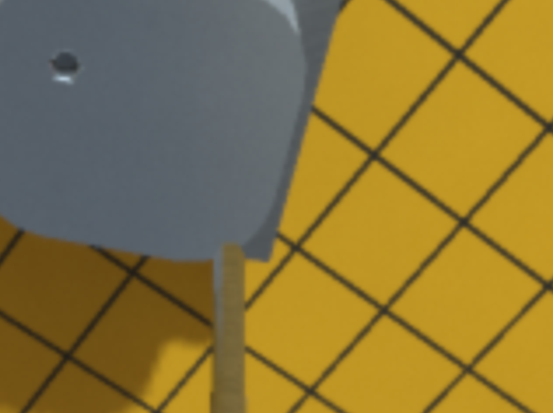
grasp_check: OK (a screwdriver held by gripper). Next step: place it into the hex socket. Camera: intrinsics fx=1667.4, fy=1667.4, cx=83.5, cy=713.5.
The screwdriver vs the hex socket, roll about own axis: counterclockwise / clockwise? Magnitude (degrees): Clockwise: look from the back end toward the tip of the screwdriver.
Can't tell exactly from this view: probably between 6 degrees clockwise and 27 degrees counterclockwise. A closer look or another angle would help.
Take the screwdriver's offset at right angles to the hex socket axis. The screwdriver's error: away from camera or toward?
Away from the camera.
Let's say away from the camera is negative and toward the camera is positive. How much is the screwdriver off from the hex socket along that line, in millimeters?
-2.0 mm
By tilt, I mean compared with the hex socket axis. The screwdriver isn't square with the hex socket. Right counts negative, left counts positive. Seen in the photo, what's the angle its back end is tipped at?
3°
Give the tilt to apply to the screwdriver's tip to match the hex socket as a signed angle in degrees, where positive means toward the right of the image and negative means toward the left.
-3°
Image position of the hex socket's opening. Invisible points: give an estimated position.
(65, 65)
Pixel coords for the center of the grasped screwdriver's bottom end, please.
(229, 254)
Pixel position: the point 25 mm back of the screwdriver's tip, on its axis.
(228, 370)
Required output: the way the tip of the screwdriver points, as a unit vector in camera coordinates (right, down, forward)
[0.07, -0.64, 0.76]
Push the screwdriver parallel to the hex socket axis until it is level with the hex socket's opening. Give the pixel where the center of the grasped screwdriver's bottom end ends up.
(212, 78)
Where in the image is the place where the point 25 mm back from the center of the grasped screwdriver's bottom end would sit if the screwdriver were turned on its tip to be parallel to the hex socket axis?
(241, 374)
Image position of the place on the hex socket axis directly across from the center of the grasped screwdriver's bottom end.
(50, 239)
